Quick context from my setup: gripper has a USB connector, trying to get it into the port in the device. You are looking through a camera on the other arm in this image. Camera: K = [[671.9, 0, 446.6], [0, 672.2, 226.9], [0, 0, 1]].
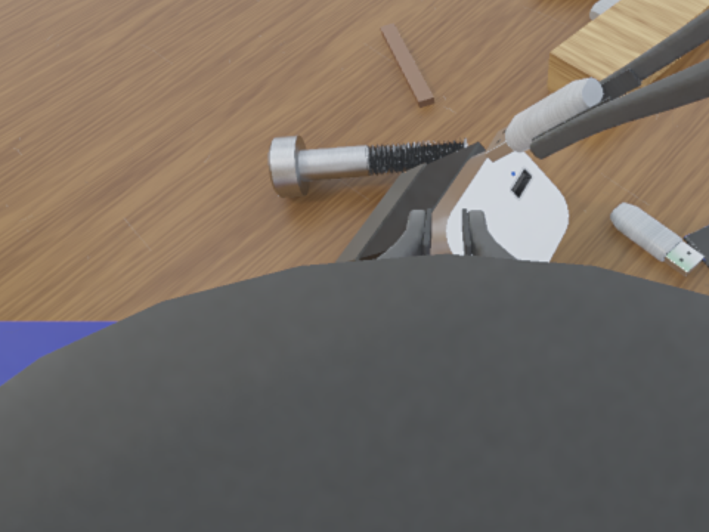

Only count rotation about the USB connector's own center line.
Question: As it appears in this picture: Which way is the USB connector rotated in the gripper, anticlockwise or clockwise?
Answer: Anticlockwise
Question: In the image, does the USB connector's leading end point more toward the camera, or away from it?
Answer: Away
